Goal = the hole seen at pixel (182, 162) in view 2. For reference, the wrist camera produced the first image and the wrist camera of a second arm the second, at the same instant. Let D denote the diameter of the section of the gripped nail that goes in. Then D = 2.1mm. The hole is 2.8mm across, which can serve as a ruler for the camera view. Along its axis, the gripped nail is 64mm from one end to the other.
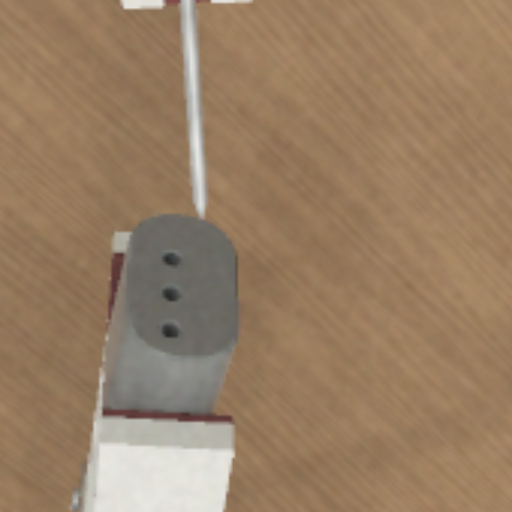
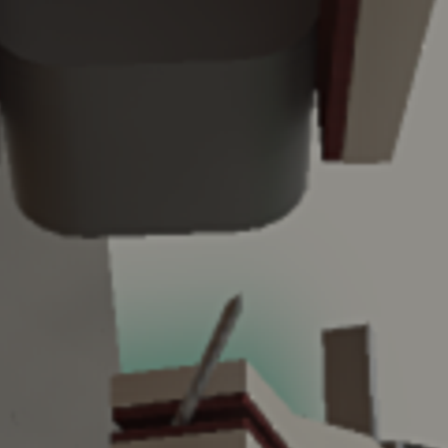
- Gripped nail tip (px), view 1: (201, 218)
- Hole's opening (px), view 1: (171, 292)
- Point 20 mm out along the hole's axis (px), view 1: (197, 196)
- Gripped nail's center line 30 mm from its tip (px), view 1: (188, 17)
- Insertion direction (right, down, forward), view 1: [-0.20, 0.72, 0.66]
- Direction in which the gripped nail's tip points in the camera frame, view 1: [0.05, 0.84, 0.54]
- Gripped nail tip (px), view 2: (239, 295)
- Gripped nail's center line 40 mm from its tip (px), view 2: (182, 418)
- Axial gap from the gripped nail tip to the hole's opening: 21.8 mm
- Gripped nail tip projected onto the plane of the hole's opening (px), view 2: (242, 161)
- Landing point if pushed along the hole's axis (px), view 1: (172, 323)

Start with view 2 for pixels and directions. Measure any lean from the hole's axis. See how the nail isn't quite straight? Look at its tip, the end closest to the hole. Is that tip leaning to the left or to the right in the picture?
Right

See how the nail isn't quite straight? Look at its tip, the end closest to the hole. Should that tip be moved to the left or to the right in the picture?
Left

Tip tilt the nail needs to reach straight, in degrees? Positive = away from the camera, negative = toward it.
+14°

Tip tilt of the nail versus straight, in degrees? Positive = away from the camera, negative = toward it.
-14°
